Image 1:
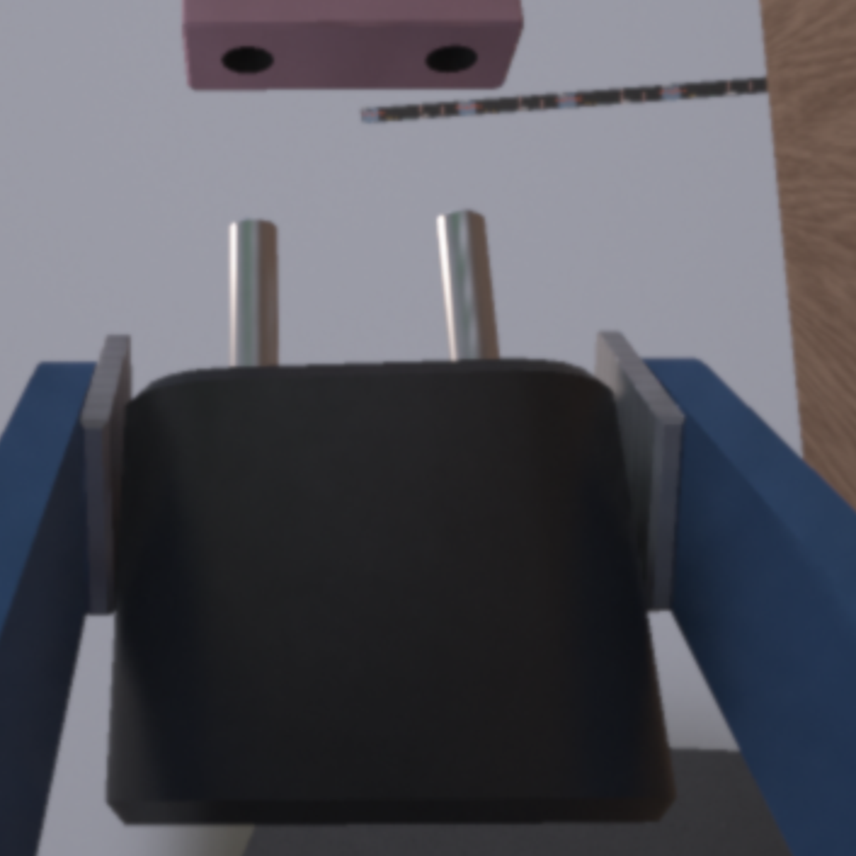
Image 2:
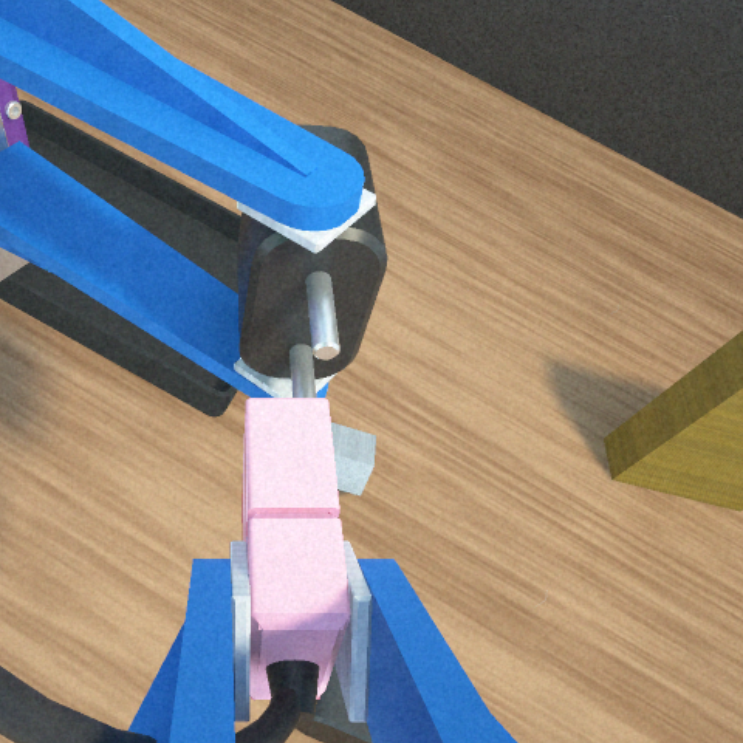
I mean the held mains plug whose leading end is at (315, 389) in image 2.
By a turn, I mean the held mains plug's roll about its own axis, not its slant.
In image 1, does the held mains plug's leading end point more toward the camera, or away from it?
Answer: away

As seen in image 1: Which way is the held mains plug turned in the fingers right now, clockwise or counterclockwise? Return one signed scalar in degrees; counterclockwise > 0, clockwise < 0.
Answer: 5

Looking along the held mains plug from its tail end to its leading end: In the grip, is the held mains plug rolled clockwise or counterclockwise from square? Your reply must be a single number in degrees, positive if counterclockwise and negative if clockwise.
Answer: 5

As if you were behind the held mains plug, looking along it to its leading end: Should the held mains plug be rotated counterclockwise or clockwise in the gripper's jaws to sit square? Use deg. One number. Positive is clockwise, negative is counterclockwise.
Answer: 5
